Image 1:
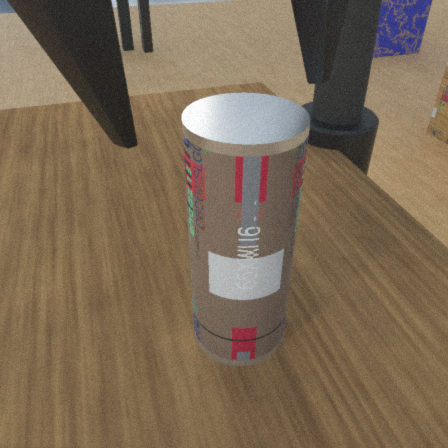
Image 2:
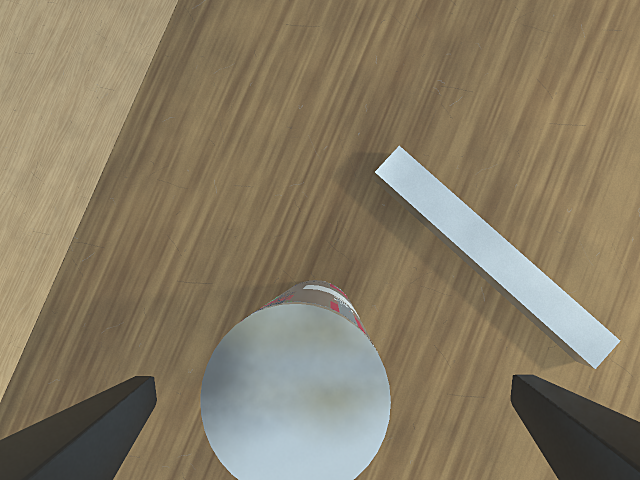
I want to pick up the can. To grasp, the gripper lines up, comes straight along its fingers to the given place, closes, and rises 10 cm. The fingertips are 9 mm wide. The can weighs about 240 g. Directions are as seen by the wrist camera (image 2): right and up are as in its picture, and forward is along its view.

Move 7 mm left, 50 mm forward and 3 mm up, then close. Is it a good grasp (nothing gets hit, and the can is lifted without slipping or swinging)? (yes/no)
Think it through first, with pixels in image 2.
Open fingertips: (196, 329) and (426, 327)
Their height above the table: 91 mm
Way in: clear.
The fingers overlap it by 46 mm from their tips.
Width at the pads: 52 mm
Once gripped, the pads press on it head-on.
Weight: about 240 g
Center of mass: (308, 344)
The pads can hold that.
Answer: yes
